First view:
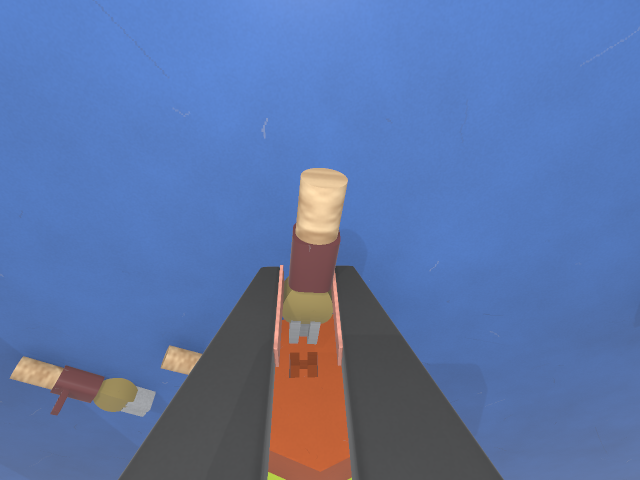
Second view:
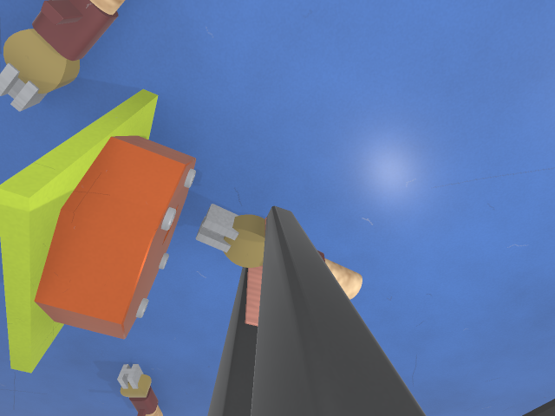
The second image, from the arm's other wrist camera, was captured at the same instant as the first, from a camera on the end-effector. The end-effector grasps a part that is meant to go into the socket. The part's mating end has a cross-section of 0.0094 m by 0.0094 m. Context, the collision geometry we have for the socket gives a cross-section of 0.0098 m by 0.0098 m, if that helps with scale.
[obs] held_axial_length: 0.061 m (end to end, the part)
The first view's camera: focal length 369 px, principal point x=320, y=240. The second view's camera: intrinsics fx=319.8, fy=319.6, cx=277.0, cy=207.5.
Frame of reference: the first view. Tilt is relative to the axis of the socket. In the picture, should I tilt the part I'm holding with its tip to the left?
No
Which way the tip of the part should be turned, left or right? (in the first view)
It should be turned to the right.
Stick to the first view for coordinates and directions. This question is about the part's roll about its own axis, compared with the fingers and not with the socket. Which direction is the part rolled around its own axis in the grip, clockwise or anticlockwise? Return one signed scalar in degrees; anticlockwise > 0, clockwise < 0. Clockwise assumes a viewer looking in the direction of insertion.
0.0
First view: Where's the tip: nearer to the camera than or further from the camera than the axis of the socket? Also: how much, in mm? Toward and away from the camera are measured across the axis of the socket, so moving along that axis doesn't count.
Further, 6.6 mm
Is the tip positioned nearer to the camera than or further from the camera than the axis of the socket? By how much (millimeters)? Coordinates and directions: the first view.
Further, 6.6 mm
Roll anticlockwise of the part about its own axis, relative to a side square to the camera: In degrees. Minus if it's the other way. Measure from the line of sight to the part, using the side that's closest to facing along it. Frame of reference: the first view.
6.5
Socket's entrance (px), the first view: x=303, y=364
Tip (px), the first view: x=302, y=332
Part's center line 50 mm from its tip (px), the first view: x=319, y=215
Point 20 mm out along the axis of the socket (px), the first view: x=302, y=328
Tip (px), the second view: x=203, y=220
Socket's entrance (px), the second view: x=170, y=224
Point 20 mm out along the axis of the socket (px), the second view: x=231, y=244
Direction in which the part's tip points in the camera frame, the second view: [-0.87, -0.42, -0.25]
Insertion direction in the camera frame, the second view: [-0.92, -0.34, -0.20]
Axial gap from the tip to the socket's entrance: 9.1 mm
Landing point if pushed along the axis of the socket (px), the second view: x=176, y=211
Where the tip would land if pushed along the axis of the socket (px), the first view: x=303, y=348
